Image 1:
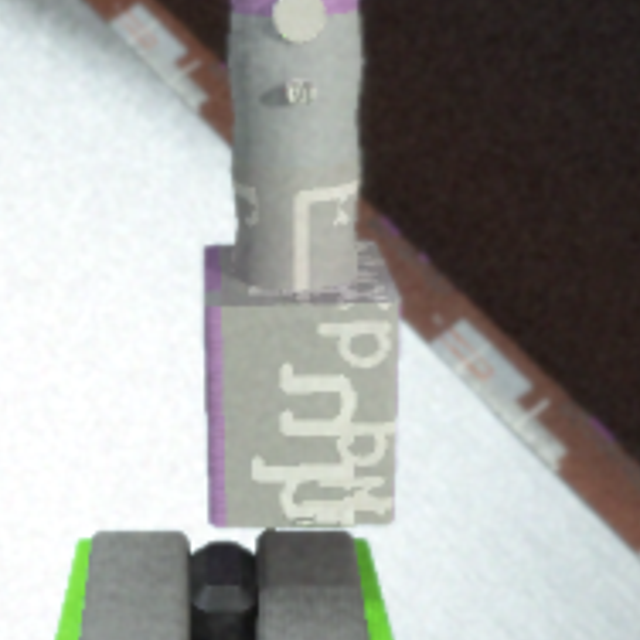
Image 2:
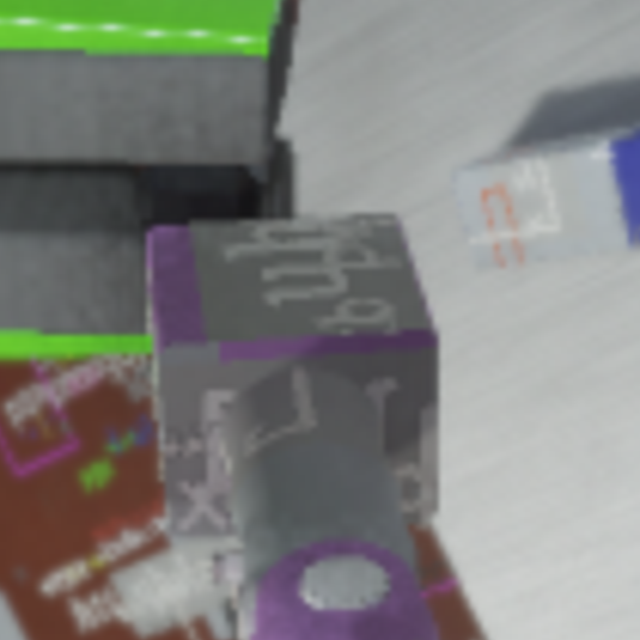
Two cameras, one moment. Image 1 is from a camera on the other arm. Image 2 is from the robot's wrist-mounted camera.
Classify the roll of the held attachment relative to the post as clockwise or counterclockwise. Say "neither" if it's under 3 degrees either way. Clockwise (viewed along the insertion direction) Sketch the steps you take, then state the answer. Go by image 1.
Across its leading end, its midline runs from (208, 482) to (382, 478)
Matched to the post, that would run from (208, 482) to (382, 478)
So it's rolled about 0°
=> neither
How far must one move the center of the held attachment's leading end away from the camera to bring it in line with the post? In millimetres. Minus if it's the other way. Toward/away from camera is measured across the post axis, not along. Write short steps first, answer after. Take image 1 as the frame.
Image 1: leading end at (295, 480), post at (223, 562)
Image 2: leading end at (276, 311), post at (195, 208)
Let g be the gap along the axis, d the offset away from image 1's camera, and s the offset to the right in image 1
s ≈ 7.2 mm
In image 1 it looks 8.6 mm out along the axis: 0.8 g + 0.6 d - 0.02 s = 8.6
In image 2 it looks 8.9 mm across the axis (right is positive): 0.98 d + 0.17 s = 8.9
Solving: g = 5.1 mm, d = 7.8 mm
=> -7.8
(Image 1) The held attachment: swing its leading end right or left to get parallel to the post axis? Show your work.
Leading end at (295, 480)
30 mm back along its center line: (295, 199)
If it were straight, that would be at (305, 213)
The difference has a component of 9.9 px left
At about 10.5 px/mm, that's 9.9 / 10.5 = 0.9 mm
Its back end leans asin(0.9 / 30) = 2° that way, so its leading end points right
=> left
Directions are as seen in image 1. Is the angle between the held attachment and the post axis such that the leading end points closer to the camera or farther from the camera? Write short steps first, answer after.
Leading end at (295, 480)
30 mm back along its center line: (295, 199)
If it were straight, that would be at (305, 213)
The difference has a component of 17.4 px farther from the camera
At about 3.9 px/mm, that's 17.4 / 3.9 = 4.5 mm
Its back end leans asin(4.5 / 30) = 9° that way, so its leading end points closer to the camera
=> closer
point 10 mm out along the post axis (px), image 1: (224, 480)
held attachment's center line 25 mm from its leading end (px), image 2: (304, 450)
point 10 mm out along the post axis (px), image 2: (184, 259)
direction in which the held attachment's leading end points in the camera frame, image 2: [-0.14, -0.50, 0.86]
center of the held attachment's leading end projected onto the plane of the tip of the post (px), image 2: (279, 284)
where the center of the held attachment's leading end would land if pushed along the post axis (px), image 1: (293, 521)
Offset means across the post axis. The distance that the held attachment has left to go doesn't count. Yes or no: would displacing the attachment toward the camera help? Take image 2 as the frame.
Yes
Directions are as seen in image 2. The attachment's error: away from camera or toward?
Away from the camera.
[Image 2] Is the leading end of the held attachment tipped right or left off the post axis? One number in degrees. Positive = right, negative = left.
-8
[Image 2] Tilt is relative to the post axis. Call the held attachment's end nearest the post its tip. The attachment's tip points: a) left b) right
a
